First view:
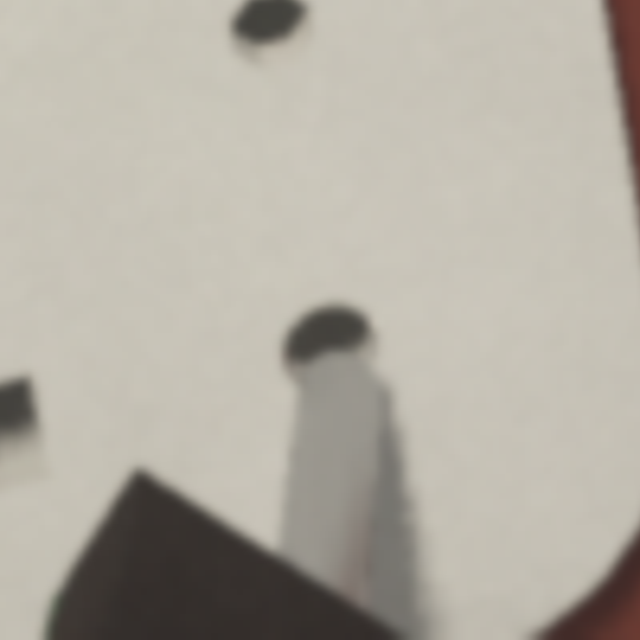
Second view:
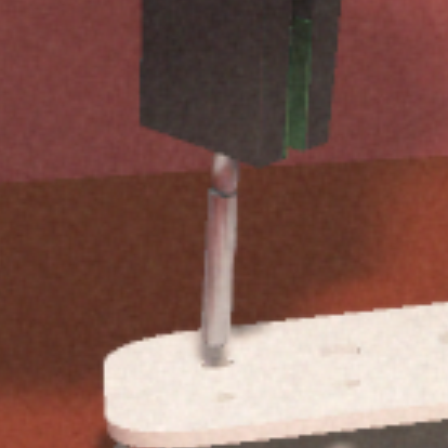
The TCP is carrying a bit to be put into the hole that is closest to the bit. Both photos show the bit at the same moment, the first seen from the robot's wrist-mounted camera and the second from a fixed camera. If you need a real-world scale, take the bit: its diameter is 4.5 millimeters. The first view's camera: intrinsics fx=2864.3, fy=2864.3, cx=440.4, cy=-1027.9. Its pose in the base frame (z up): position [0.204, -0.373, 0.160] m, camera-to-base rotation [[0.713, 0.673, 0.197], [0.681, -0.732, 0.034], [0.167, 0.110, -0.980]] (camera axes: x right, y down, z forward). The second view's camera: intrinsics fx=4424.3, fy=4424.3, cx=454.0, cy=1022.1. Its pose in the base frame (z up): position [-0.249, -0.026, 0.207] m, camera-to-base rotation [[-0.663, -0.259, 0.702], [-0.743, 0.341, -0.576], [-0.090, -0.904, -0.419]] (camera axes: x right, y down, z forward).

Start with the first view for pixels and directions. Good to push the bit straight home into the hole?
Not yet. Swing the bit's back end 9° to the right and 8° further from the camera, pivoting on its leading end. Then slide it straight in.
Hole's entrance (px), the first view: (330, 351)
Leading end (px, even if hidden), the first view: (339, 390)
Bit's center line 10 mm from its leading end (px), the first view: (329, 491)
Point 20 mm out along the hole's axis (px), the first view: (386, 599)
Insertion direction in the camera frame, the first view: [-0.17, -0.11, 0.98]
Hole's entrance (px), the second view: (217, 363)
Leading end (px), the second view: (215, 341)
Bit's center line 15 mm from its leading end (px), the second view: (220, 250)
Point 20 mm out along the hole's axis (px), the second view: (202, 236)
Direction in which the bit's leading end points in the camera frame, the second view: [-0.08, 0.85, 0.53]
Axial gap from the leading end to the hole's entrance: 3.4 mm
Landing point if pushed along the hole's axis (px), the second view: (217, 363)
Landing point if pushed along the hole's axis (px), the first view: (331, 352)
